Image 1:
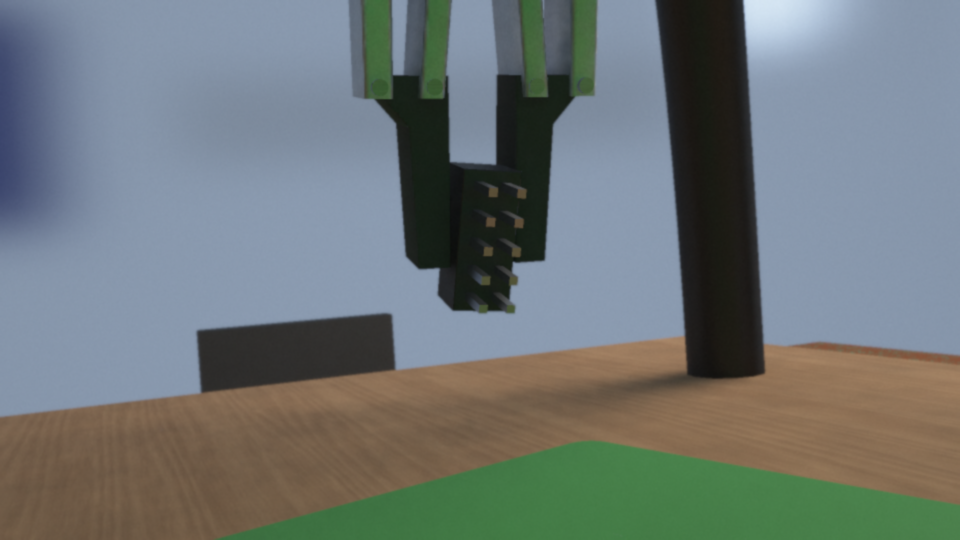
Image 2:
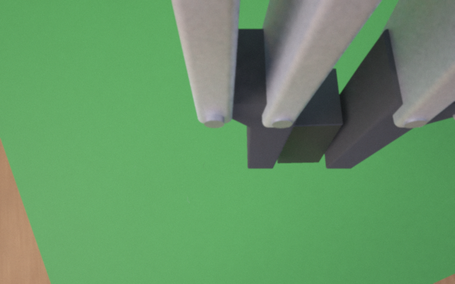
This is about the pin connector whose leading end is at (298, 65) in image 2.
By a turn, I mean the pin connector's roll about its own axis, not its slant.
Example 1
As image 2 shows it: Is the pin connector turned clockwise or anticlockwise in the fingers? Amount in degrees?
Anticlockwise, 5.2 degrees

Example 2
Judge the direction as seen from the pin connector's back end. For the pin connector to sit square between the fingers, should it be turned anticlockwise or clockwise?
Clockwise

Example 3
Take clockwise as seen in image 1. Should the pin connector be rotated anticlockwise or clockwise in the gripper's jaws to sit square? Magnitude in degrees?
Anticlockwise, 5.2 degrees

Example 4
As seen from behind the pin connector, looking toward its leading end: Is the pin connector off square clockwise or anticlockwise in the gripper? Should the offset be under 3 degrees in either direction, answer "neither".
Anticlockwise
